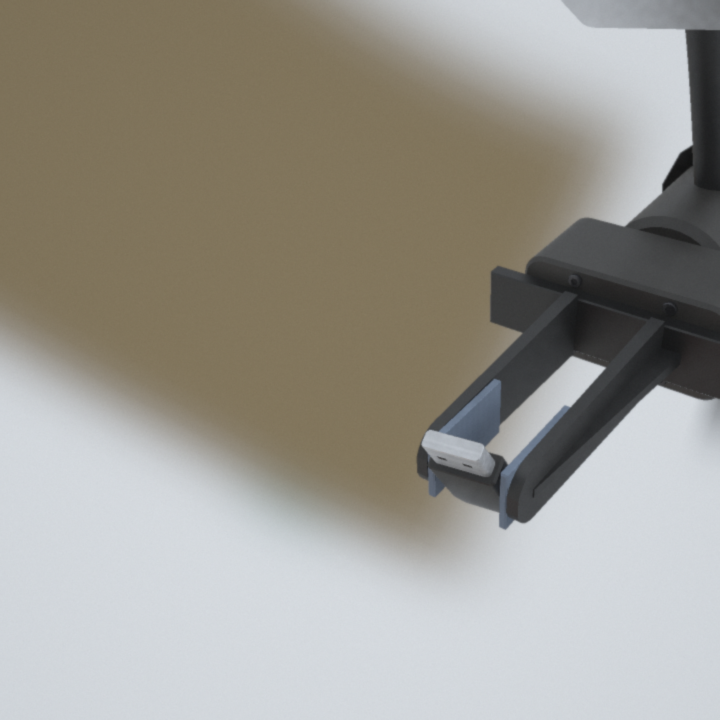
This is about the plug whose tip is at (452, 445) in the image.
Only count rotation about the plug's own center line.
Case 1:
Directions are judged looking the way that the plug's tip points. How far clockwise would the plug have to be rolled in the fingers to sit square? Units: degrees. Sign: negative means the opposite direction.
-7
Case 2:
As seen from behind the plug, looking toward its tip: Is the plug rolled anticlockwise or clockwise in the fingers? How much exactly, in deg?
7 degrees clockwise
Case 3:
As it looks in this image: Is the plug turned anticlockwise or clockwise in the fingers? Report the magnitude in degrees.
7 degrees anticlockwise
